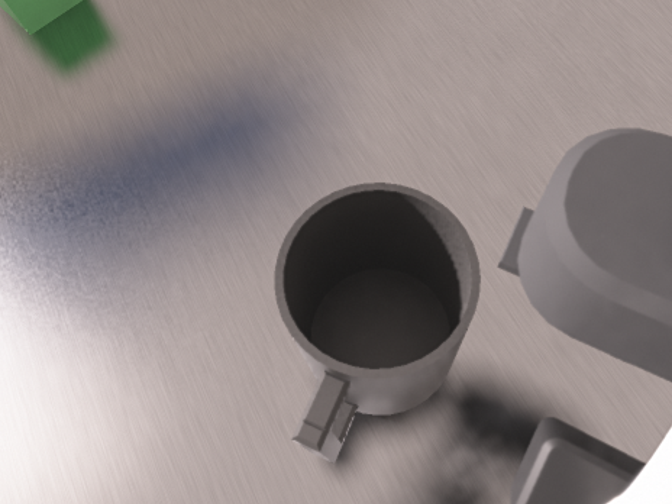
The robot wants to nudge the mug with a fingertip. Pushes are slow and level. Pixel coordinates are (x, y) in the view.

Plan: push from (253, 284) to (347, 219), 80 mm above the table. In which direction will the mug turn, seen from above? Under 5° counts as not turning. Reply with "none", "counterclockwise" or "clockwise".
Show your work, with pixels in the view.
In the view, it goes mostly right.
The center of mass is at (374, 325). Projected to the push's height, it's at (372, 302).
The push's line passes above the center of mass.
Pushing right, above the center of mass, turns it clockwise.
Answer: clockwise
